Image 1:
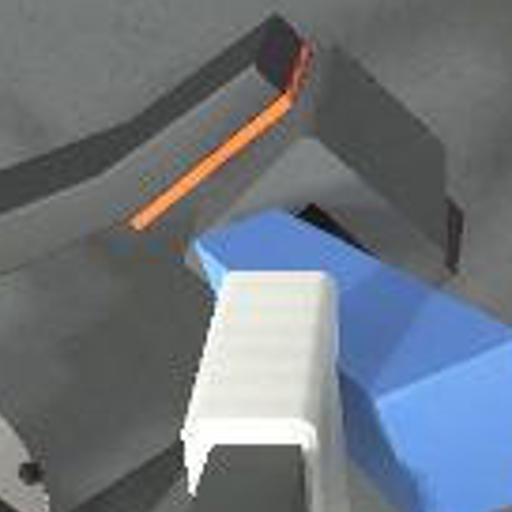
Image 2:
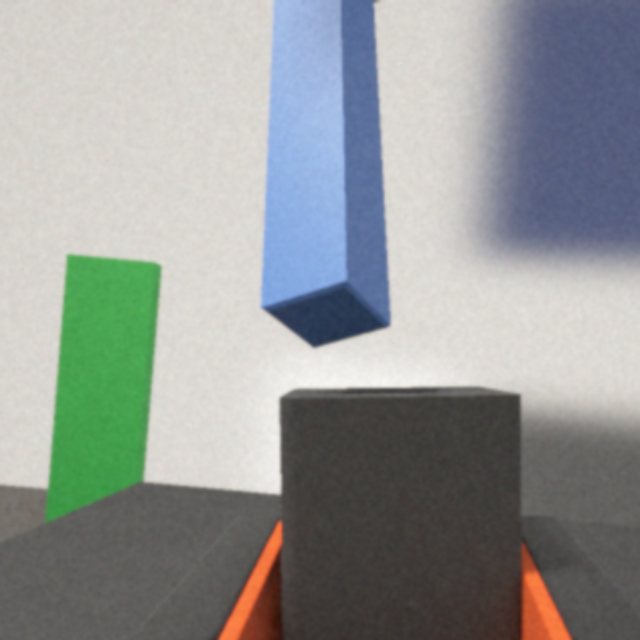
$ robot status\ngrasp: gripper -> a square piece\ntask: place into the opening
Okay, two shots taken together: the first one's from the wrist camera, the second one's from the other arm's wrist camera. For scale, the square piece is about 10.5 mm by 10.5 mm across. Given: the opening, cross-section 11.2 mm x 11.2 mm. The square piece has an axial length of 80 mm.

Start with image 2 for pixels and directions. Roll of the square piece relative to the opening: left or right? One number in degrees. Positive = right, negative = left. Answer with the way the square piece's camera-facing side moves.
-29
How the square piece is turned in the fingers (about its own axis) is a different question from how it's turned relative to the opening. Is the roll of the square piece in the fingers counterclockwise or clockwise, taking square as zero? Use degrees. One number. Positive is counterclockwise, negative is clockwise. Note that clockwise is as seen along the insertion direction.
+19
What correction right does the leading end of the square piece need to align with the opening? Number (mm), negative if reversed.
+7.3
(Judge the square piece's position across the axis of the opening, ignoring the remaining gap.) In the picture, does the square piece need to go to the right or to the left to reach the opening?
It needs to go to the right.
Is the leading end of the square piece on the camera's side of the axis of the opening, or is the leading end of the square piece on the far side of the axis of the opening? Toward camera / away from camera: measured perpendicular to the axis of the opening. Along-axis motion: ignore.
camera's side
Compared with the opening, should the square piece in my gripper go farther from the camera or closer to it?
It should go farther from the camera.
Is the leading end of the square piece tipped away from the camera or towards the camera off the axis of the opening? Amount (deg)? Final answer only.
27 degrees towards
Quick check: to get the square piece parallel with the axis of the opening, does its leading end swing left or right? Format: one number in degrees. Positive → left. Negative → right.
+1
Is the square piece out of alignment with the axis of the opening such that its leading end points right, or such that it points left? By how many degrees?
1 degree right
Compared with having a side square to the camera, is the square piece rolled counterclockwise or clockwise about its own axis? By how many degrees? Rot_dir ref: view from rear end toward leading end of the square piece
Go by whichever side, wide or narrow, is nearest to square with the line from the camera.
30 degrees clockwise
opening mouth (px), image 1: (315, 259)
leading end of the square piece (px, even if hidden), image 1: (250, 264)
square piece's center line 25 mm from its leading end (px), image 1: (295, 299)
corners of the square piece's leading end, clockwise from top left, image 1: (197, 241), (273, 211), (302, 287), (228, 317)
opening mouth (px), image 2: (393, 390)
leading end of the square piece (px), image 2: (328, 320)
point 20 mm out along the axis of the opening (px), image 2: (391, 216)
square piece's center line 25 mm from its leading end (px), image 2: (327, 149)
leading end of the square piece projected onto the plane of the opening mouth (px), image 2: (329, 392)
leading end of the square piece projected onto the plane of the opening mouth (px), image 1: (258, 233)
